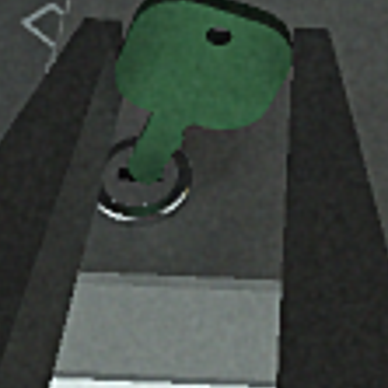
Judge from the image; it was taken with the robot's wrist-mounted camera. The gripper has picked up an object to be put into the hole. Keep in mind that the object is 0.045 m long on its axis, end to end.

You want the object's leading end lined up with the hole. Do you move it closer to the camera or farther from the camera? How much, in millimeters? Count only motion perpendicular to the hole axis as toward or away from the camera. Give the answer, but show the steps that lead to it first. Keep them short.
Tip at [143, 178], hole at [140, 174]
Gap along the axis ≈ 4.1 mm
Pushed straight in, it lands at [145, 192]
Its miss has a component of 18.1 px closer to the camera
Scale that way ≈ 4.51 px/mm
Offset = 18.1 / 4.51 = 4.0 mm
=> 4.0 mm farther

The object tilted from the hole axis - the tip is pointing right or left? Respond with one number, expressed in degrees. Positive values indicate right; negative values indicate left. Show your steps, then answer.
Tip at [143, 178]
30 mm back along its center line: [199, 69]
If it were straight, that would be at [132, 61]
The difference has a component of 66.2 px right
At about 6.32 px/mm, that's 66.2 / 6.32 = 10.5 mm
Its tail end leans asin(10.5 / 30) = 20° that way, so its tip points left
=> -20

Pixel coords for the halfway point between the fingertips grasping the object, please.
[207, 55]
